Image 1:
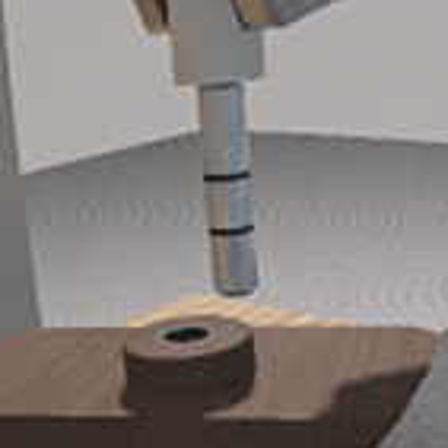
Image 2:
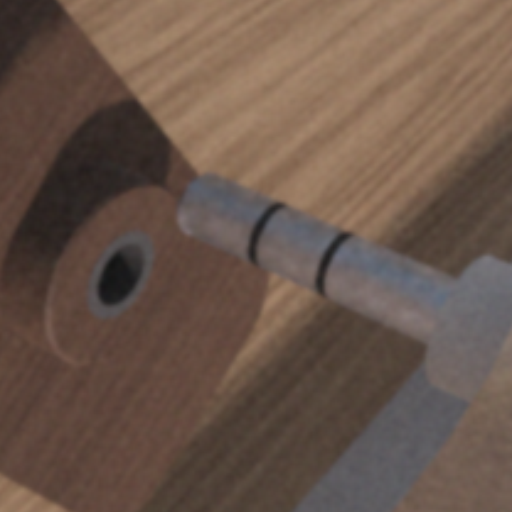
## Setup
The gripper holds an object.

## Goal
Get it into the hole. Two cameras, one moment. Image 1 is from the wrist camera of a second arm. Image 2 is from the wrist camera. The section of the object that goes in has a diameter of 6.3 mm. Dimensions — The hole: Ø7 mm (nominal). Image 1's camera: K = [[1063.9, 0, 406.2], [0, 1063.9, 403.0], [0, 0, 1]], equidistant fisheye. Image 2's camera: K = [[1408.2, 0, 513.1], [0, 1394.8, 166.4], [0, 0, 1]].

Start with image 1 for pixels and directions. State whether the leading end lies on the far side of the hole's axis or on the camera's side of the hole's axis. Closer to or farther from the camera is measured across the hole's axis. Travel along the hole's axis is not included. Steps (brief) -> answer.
Image 1: leading end at (236, 292), hole at (186, 335)
Image 2: leading end at (192, 199), hole at (121, 274)
Let g be the gap along the axis, d the offset away from image 1's camera, and s the offset to the right in image 1
s ≈ 7.9 mm
In image 1 it looks 5.1 mm out along the axis: 0.95 g + 0.32 d - 0.01 s = 5.1
In image 2 it looks -9.3 mm across the axis (down is positive): 0.99 d + 0.14 s = -9.3
Solving: g = 9.0 mm, d = -10.5 mm
Answer: Camera's side
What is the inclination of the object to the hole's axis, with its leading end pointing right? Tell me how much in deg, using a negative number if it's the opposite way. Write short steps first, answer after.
Leading end at (236, 292)
30 mm back along its center line: (219, 79)
If it were straight, that would be at (219, 79)
The difference has a component of 0.0 px right
At about 7.47 px/mm, that's 0.0 / 7.47 = 0.0 mm
Its rear end leans asin(0.0 / 30) = 0° that way
Answer: 0
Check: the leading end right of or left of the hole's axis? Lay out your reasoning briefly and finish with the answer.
Leading end at (236, 292), hole at (186, 335)
Gap along the axis ≈ 9.0 mm
Pushed straight in, it lands at (242, 352)
Its miss has a component of 53.5 px right
Scale that way ≈ 6.73 px/mm
Offset = 53.5 / 6.73 = 7.9 mm
Answer: Right
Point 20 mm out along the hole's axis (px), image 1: (173, 207)
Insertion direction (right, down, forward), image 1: [0.04, 0.92, 0.39]
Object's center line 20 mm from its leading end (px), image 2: (367, 278)
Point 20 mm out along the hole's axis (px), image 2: (279, 351)
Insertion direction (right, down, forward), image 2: [-0.87, -0.35, 0.35]
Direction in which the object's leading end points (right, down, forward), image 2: [-0.87, -0.35, 0.35]
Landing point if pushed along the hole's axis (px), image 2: (119, 166)
